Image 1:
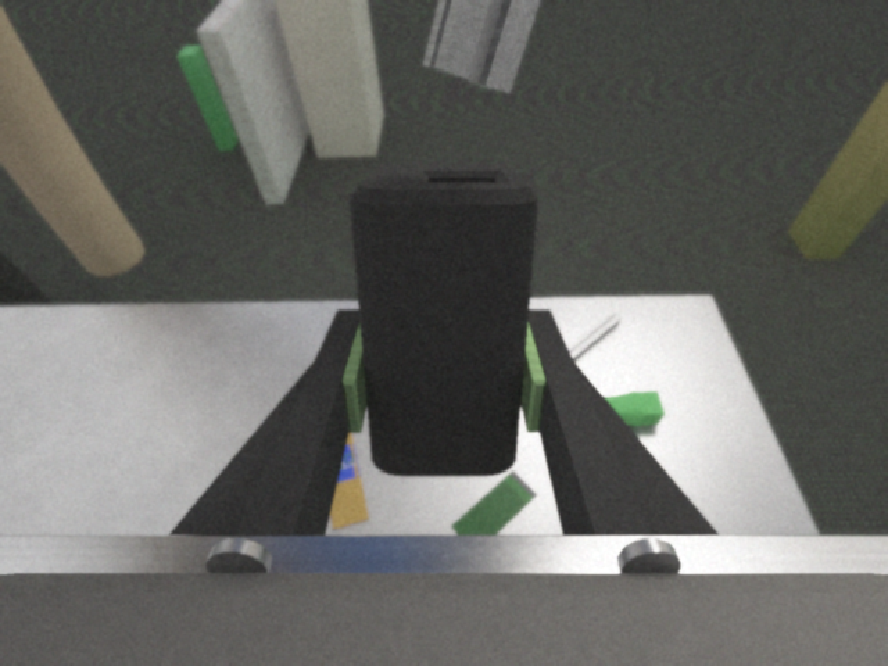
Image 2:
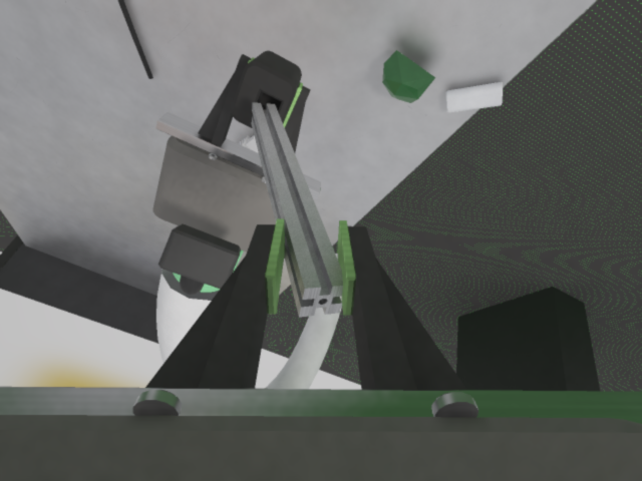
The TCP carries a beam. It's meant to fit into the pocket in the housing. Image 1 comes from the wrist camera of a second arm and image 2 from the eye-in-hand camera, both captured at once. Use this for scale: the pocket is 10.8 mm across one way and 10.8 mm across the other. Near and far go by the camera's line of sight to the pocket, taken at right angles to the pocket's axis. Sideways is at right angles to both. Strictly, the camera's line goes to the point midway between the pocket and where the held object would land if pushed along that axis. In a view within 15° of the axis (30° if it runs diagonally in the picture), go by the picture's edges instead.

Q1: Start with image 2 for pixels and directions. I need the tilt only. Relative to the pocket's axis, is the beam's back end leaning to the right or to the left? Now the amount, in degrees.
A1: 17 degrees right
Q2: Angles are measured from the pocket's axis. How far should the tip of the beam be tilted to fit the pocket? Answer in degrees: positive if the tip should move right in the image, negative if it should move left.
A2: +17°
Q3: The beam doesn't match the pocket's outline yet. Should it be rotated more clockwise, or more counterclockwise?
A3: It should be rotated more clockwise.
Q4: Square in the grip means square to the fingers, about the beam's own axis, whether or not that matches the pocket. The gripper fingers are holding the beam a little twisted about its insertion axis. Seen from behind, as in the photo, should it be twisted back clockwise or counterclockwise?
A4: Counterclockwise
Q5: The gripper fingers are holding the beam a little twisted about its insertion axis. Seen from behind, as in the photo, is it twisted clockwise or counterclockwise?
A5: Clockwise
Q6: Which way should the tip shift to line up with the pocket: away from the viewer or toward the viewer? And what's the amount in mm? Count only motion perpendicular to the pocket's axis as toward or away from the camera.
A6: 0 mm
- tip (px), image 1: [464, 79]
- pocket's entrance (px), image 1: [463, 176]
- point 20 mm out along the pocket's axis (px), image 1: [466, 19]
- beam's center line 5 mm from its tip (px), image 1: [476, 39]
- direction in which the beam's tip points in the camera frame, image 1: [-0.29, 0.86, 0.42]
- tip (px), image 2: [263, 114]
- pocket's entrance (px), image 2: [267, 107]
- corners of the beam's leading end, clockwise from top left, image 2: [252, 102], [274, 104], [273, 125], [251, 124]
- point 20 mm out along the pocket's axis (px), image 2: [260, 118]
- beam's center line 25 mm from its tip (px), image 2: [270, 138]
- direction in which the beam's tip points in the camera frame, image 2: [-0.25, -0.65, 0.72]
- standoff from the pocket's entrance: 13 mm
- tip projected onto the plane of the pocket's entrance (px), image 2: [267, 107]
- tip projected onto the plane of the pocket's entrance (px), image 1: [463, 176]
